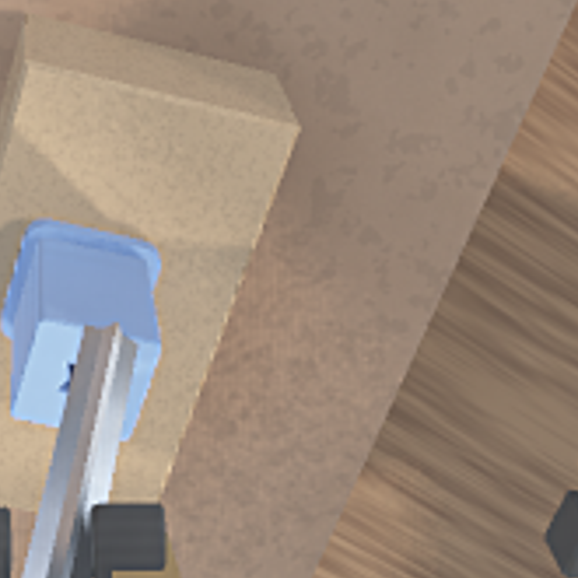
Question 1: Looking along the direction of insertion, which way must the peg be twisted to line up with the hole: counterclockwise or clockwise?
clockwise
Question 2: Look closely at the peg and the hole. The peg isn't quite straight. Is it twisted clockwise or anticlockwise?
anticlockwise
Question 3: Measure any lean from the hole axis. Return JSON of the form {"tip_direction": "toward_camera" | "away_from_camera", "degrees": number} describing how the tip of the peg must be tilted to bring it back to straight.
{"tip_direction": "away_from_camera", "degrees": 16}
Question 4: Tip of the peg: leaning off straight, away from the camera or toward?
Toward
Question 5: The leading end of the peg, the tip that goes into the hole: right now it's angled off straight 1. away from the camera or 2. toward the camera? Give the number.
2
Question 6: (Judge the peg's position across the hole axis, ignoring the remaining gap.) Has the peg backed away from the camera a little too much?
No
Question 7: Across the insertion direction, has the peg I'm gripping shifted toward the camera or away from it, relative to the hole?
It has shifted toward the camera.
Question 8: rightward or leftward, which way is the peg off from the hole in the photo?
rightward
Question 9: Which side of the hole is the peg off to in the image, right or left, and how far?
Right, 4 mm
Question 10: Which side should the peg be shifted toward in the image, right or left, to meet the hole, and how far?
Left, 4 mm
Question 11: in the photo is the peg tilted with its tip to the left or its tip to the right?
right
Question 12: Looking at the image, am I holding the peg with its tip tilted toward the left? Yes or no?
No
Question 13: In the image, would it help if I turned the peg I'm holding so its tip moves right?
No
